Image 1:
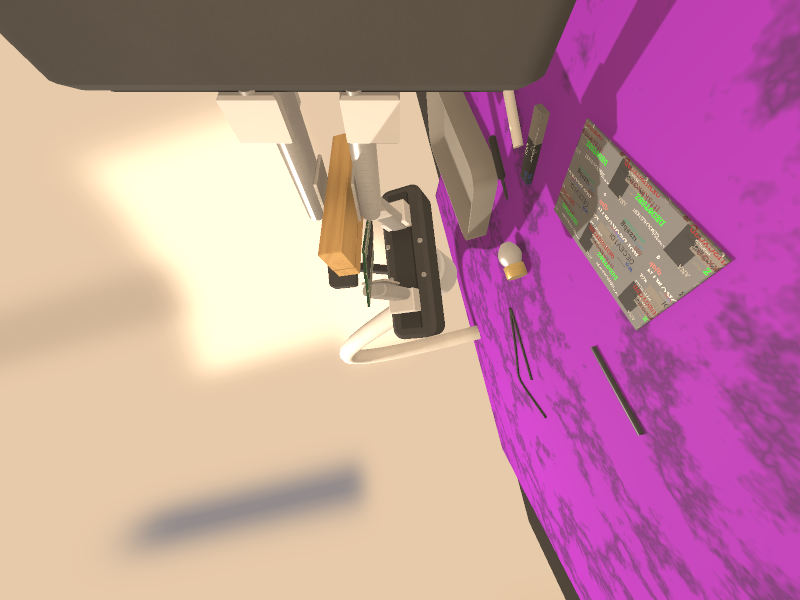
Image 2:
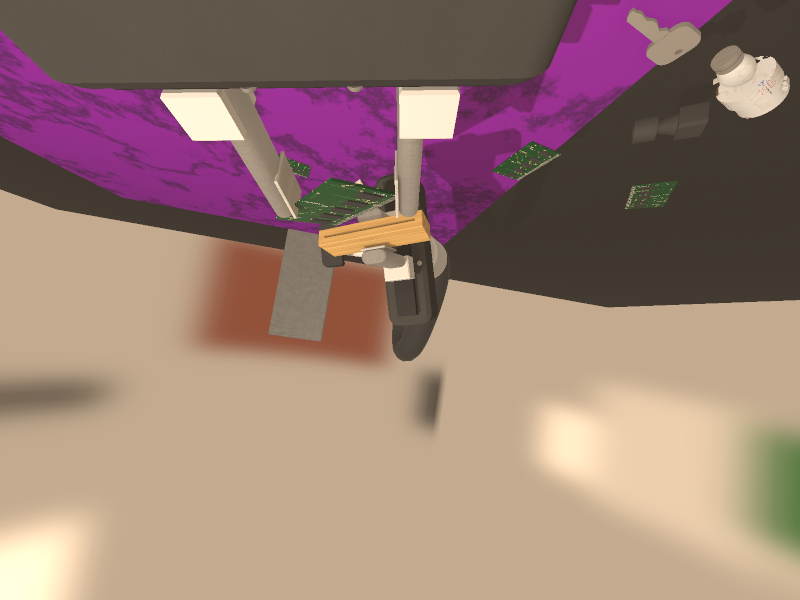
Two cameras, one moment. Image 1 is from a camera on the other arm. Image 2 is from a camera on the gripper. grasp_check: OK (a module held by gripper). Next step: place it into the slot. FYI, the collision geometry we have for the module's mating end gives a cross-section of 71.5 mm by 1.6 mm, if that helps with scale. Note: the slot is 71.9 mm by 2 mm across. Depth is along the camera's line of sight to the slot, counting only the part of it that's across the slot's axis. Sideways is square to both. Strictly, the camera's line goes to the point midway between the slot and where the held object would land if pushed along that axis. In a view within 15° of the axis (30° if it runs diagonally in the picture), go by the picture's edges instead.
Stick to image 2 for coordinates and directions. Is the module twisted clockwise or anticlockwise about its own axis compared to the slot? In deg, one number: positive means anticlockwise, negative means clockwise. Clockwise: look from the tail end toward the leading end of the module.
-6
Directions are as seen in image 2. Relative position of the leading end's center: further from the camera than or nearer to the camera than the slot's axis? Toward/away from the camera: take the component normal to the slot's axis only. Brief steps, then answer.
Leading end at (364, 212), slot at (367, 228)
Gap along the axis ≈ 21.0 mm
Pushed straight in, it lands at (377, 226)
Its miss has a component of 6.1 px nearer to the camera
Scale that way ≈ 1.15 px/mm
Offset = 6.1 / 1.15 = 5.3 mm
Final answer: Nearer
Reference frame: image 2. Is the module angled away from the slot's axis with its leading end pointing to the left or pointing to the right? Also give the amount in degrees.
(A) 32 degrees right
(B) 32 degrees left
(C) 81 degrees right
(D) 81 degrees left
A
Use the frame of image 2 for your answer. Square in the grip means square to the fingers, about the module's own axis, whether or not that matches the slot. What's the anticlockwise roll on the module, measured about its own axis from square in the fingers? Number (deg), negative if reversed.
6
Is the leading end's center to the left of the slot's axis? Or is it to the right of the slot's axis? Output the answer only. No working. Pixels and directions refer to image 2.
Right
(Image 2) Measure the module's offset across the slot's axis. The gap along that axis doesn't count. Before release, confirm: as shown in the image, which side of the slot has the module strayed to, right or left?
Right
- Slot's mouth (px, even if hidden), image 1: (354, 215)
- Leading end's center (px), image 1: (366, 225)
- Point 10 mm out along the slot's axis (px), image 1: (360, 225)
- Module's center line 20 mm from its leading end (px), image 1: (369, 251)
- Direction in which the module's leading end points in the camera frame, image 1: [-0.01, -0.79, -0.61]
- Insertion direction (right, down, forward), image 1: [-0.26, -0.37, -0.89]
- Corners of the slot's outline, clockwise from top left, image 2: (325, 235), (413, 218), (413, 220), (325, 237)
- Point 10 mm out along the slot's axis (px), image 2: (361, 221)
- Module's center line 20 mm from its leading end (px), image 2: (337, 207)
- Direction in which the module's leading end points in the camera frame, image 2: [0.74, -0.08, 0.67]
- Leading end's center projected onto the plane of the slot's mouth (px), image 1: (354, 204)
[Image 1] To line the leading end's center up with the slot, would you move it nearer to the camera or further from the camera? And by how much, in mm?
7.4 mm nearer
